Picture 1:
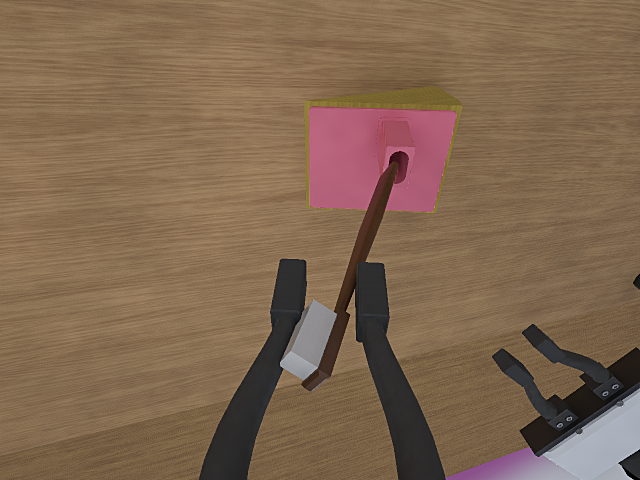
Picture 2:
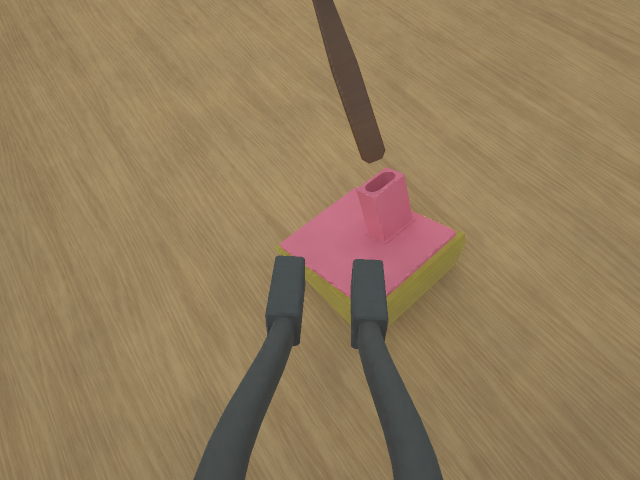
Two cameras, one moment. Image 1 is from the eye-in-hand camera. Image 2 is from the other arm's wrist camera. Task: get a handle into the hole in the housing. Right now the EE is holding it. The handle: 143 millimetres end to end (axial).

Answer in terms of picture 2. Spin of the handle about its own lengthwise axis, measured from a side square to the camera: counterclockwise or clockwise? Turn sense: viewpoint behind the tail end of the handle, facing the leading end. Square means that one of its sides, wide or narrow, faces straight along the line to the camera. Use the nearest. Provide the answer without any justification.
counterclockwise

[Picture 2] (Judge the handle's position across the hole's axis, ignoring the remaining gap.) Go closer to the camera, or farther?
Closer.

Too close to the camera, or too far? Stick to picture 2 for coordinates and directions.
Too far.

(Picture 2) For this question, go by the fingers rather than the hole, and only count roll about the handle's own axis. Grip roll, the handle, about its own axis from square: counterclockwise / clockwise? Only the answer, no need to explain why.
clockwise

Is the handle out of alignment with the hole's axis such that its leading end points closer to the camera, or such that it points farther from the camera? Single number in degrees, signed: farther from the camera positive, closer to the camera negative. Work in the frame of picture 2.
-13

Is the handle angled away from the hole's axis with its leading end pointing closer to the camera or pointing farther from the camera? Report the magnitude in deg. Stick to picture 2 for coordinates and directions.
closer, 13 degrees

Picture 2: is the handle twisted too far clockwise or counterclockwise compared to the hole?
clockwise

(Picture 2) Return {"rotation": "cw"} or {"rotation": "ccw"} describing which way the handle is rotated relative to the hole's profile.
{"rotation": "cw"}

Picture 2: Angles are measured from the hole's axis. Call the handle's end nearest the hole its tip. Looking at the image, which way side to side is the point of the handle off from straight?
Right

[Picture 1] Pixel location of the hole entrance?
x=397, y=168

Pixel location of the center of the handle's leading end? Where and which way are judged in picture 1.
x=389, y=169

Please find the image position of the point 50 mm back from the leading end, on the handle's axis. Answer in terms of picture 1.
x=373, y=215

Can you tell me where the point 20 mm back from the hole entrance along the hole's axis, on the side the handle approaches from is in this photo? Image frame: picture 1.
x=401, y=186

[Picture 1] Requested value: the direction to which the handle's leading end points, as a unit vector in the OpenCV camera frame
[0.29, -0.56, 0.77]

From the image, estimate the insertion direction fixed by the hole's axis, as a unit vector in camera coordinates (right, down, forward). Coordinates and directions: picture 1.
[0.05, -0.65, 0.76]

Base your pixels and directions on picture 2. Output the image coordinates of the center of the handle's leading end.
x=375, y=160

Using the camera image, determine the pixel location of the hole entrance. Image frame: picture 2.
x=380, y=181

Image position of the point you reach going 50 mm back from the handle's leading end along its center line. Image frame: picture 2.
x=349, y=80

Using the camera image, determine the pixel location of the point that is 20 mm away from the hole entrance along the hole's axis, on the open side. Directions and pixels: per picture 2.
x=374, y=154

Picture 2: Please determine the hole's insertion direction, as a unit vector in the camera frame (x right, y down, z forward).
[0.28, 0.73, 0.62]

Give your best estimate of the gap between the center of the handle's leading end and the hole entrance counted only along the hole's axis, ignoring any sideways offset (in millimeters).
10.8 mm

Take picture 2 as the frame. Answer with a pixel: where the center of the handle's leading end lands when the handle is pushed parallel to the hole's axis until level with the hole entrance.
x=378, y=174

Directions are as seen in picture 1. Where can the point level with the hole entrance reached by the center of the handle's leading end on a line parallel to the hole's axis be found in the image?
x=388, y=160
